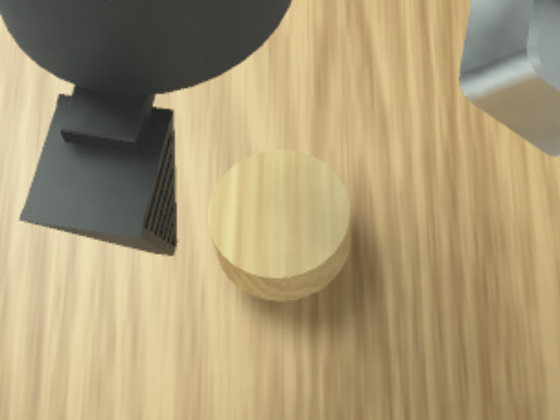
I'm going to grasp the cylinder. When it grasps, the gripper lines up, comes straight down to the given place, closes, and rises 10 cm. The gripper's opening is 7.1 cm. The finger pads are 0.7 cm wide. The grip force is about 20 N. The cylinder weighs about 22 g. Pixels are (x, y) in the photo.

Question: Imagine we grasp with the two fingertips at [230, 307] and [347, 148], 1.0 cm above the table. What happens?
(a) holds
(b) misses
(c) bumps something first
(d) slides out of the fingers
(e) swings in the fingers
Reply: a
